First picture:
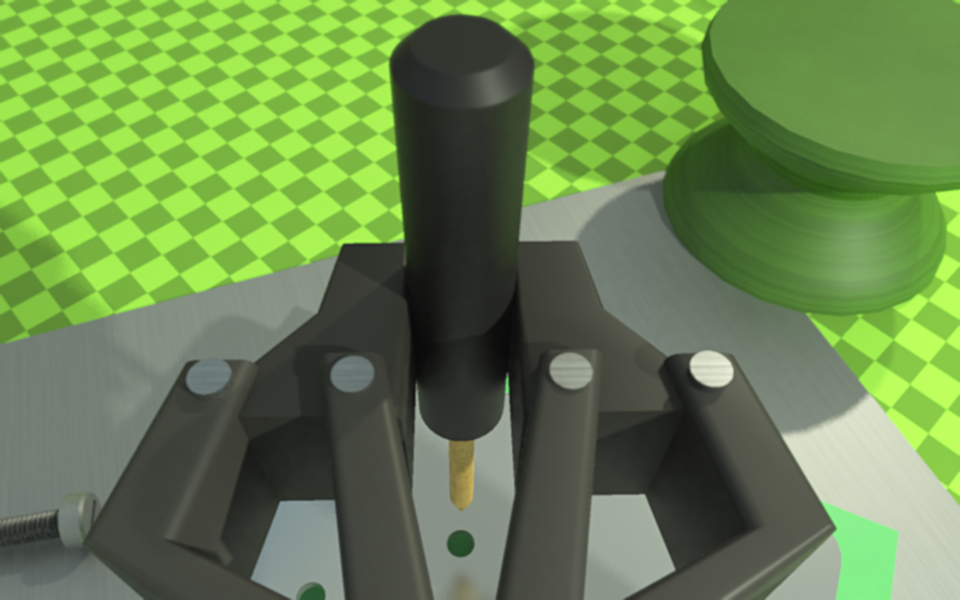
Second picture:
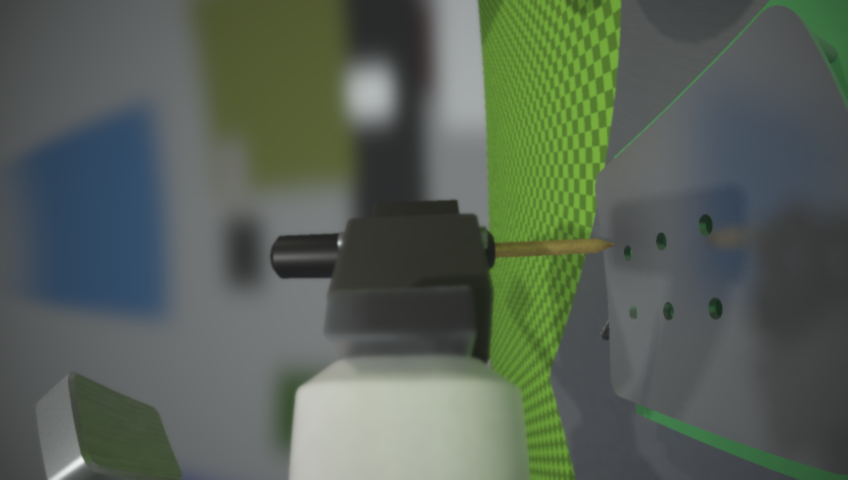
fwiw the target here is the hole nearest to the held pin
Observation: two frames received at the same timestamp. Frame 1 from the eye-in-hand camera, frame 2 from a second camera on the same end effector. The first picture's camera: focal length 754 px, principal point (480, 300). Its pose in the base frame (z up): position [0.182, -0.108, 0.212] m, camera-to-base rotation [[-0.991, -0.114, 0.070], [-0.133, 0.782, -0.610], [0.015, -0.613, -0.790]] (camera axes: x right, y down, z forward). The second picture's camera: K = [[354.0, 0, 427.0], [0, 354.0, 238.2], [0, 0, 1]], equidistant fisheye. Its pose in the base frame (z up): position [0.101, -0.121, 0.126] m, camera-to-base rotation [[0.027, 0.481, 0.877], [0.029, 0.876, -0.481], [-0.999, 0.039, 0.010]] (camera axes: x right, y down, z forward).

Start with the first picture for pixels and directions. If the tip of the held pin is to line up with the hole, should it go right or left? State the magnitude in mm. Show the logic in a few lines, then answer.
Tip at (461, 509), hole at (460, 543)
Gap along the axis ≈ 19.8 mm
Pushed straight in, it lands at (461, 545)
Its miss has a component of 1.2 px right
Scale that way ≈ 4.58 px/mm
Offset = 1.2 / 4.58 = 0.3 mm
Answer: Left, 0.3 mm
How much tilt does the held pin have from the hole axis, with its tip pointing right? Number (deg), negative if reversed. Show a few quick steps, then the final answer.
Tip at (461, 509)
50 mm back along its center line: (461, 374)
If it were straight, that would be at (459, 374)
The difference has a component of 1.7 px right
At about 6.89 px/mm, that's 1.7 / 6.89 = 0.2 mm
Its tail end leans asin(0.2 / 50) = 0° that way
Answer: 0
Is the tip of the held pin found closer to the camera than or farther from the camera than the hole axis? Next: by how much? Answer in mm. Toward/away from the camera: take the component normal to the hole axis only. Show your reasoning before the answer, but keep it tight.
The first picture: tip at (461, 509), hole at (460, 543)
The second picture: tip at (614, 244), hole at (661, 241)
Let g be the gap along the axis, d the offset away from the first picture's camera, and s the offset to the right in the first picture
s ≈ 0.3 mm
In the first picture it looks 6.3 mm out along the axis: 0.34 g + 0.94 d = 6.3
In the second picture it looks 15.5 mm out along the axis: 0.8 g + 0.35 d - 0.49 s = 15.5
Solving: g = 19.8 mm, d = -0.4 mm
Answer: Closer, 0.4 mm
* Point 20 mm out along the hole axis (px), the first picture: (460, 507)
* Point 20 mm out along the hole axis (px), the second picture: (612, 244)
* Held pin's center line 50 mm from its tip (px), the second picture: (457, 251)
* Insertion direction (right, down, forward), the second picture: [1.00, -0.04, -0.01]
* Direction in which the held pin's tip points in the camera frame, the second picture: [1.00, -0.04, -0.01]
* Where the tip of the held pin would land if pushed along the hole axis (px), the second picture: (662, 242)
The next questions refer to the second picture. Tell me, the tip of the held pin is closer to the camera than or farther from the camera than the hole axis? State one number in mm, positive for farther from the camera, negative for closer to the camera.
-0.5
